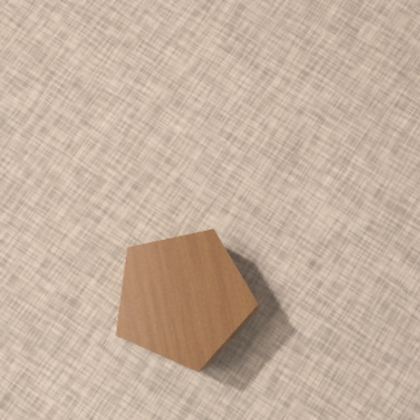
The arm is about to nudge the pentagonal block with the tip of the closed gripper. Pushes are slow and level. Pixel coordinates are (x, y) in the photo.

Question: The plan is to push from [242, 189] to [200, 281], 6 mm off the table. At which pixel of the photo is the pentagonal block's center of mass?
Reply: [188, 300]

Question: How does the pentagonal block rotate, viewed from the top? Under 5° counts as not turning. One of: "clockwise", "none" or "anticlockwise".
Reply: none
